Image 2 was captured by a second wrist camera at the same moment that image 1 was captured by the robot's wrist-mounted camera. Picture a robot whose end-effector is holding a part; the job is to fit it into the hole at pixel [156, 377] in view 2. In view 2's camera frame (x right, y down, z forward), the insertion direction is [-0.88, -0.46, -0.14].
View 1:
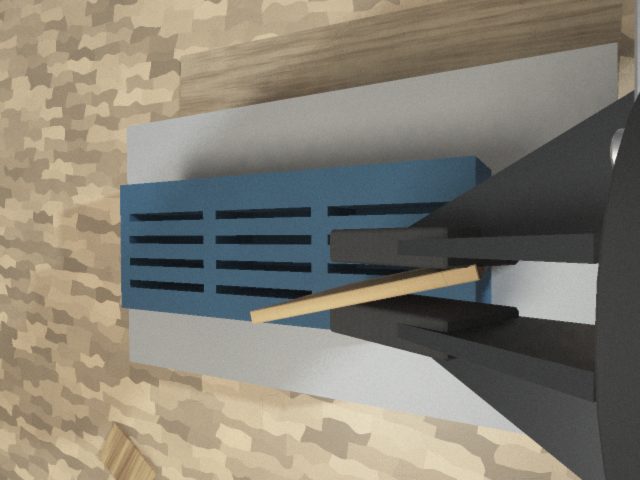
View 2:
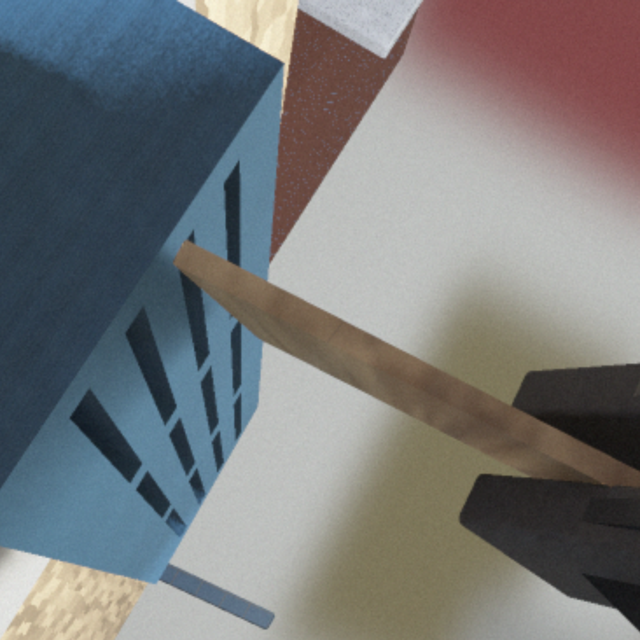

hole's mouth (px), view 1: (387, 239)
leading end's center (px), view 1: (417, 273)
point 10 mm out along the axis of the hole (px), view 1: (377, 240)
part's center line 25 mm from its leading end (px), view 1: (400, 279)
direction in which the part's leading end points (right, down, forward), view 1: [0.38, 0.00, 0.92]
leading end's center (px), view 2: (229, 299)
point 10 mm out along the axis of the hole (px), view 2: (224, 412)
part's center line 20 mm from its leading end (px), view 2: (371, 372)
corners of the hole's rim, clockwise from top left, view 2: (143, 305), (177, 406), (165, 426), (124, 333)
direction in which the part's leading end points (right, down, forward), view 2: [-0.89, -0.45, -0.04]
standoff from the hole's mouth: 5.1 mm
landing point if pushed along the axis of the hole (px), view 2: (192, 280)
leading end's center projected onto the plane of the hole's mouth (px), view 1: (421, 272)

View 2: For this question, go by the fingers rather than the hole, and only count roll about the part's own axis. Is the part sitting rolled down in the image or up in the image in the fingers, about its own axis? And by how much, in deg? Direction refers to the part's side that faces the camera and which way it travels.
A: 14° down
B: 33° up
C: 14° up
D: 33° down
A

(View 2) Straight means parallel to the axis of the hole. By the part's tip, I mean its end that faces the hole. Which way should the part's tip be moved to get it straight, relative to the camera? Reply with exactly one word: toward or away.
toward

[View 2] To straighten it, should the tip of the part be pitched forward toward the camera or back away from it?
The tip should be pitched forward toward the camera.

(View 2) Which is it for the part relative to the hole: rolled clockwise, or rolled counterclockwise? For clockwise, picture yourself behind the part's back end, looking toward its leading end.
counterclockwise

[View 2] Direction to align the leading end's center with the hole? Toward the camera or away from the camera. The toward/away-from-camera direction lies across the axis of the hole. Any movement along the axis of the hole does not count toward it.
away

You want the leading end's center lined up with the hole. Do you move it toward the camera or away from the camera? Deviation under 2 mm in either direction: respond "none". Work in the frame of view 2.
away

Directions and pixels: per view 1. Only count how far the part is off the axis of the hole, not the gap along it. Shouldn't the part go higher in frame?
Yes

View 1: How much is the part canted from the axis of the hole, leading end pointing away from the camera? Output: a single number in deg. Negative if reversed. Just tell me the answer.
6

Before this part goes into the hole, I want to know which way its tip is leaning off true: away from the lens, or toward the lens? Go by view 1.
Away from the lens
